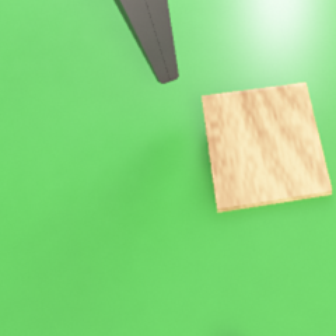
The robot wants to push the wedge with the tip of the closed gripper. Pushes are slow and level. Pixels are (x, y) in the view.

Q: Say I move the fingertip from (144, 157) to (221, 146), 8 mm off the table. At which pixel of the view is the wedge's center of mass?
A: (262, 137)

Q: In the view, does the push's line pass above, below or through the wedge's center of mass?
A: Through it

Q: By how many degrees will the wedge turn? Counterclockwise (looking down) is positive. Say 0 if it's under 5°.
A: 0
